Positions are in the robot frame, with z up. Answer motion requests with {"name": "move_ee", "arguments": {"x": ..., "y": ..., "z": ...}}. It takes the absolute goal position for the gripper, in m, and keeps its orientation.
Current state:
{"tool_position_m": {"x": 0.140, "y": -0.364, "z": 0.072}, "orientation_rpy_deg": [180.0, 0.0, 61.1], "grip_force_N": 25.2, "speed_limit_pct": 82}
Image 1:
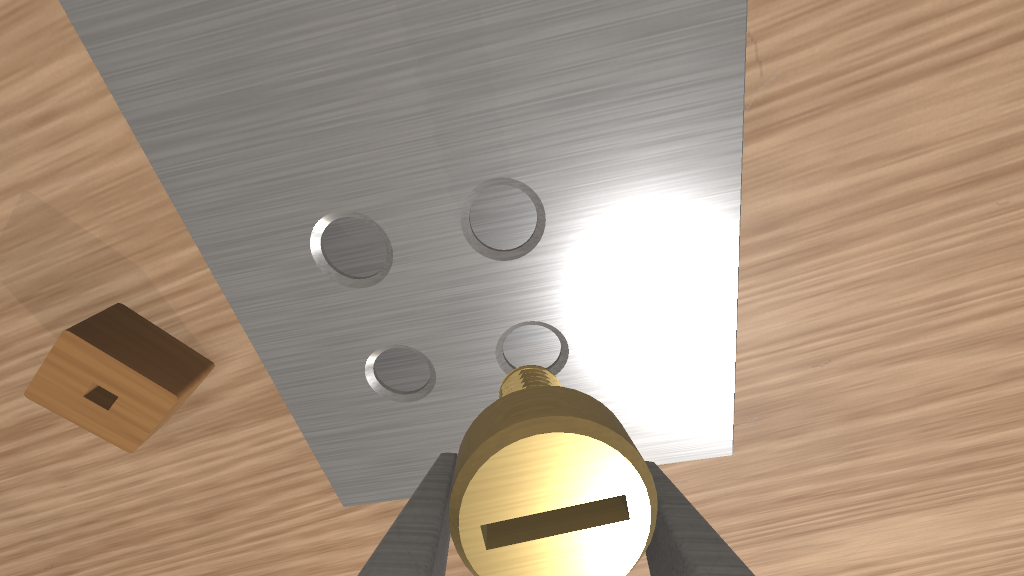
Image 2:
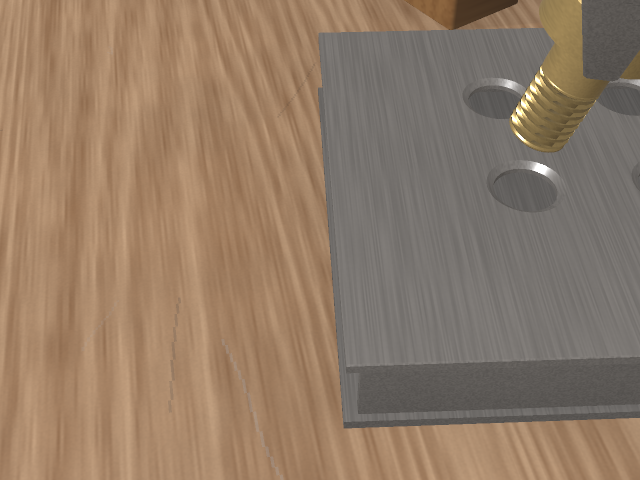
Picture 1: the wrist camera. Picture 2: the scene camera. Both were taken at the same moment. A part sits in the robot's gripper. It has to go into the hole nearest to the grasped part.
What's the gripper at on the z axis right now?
0.072
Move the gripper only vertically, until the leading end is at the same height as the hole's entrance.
{"name": "move_ee", "arguments": {"x": 0.140, "y": -0.364, "z": 0.055}}
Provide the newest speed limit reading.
82%
